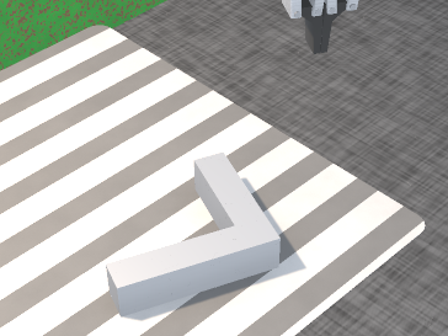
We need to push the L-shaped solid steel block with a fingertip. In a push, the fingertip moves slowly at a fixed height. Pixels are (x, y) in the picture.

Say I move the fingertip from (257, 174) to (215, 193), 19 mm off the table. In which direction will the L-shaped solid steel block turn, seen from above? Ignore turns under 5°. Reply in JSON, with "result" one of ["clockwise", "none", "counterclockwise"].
{"result": "counterclockwise"}
